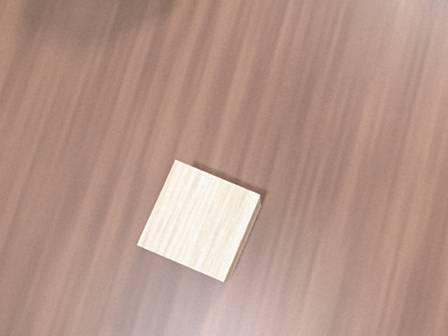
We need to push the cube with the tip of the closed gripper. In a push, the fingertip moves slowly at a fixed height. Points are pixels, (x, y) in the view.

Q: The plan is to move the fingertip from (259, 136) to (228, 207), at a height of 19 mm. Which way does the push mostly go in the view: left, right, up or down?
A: down

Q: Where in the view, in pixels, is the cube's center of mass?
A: (204, 223)

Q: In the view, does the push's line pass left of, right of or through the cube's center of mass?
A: Right of it

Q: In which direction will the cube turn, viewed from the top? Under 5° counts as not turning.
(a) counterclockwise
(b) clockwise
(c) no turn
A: b
